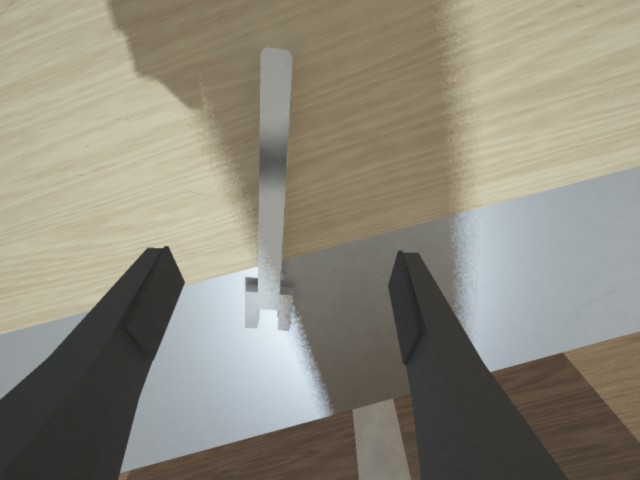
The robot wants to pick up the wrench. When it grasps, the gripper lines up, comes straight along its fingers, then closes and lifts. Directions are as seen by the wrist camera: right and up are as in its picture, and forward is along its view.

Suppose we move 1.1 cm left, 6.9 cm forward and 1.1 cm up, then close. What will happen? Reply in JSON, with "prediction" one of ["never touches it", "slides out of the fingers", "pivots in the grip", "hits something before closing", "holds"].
{"prediction": "holds"}

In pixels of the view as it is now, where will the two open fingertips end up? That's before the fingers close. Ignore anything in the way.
(215, 235) and (342, 237)

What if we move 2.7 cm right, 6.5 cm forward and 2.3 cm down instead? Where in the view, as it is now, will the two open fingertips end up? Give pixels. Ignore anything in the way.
(283, 297) and (413, 299)

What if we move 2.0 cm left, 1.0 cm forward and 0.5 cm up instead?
(134, 248) and (330, 251)
